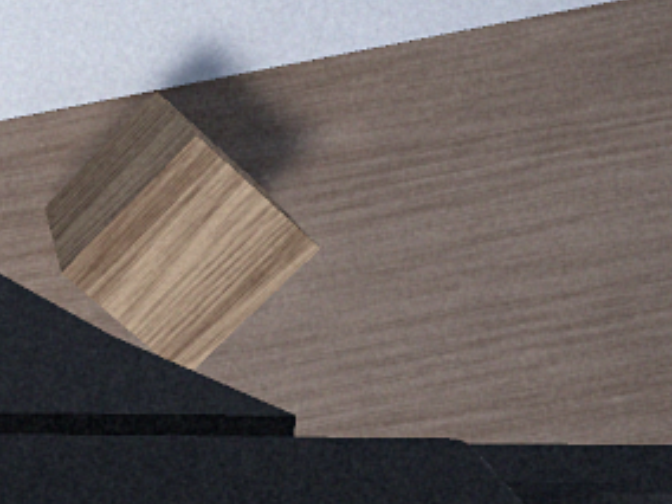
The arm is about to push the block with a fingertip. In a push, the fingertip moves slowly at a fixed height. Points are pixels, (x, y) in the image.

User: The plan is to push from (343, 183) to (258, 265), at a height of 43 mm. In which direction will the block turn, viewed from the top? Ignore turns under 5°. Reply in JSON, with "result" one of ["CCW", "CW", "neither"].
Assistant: {"result": "CW"}
